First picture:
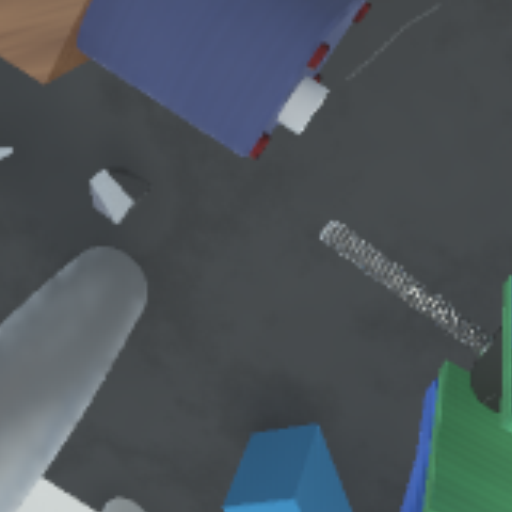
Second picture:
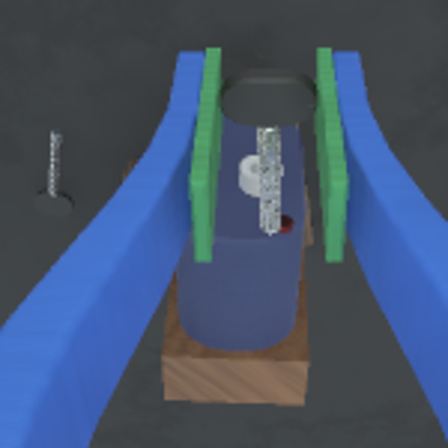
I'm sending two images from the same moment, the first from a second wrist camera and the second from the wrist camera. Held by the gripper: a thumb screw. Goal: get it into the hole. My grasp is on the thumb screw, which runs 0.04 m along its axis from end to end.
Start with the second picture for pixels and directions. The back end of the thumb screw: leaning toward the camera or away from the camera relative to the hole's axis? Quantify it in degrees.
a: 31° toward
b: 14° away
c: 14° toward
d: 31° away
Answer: c

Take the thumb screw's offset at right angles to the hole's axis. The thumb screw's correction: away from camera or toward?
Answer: Away from the camera.

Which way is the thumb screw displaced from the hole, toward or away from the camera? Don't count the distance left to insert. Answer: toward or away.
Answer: toward

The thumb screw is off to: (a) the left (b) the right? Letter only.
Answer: b
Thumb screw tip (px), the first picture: (327, 228)
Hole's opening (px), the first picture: (313, 112)
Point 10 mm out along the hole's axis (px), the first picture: (359, 142)
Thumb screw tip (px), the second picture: (270, 225)
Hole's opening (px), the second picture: (260, 166)
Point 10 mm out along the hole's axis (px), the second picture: (262, 130)
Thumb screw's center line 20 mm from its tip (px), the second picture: (269, 158)
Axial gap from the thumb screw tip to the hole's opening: 12.0 mm
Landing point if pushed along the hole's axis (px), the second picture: (267, 271)
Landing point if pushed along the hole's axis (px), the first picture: (260, 184)
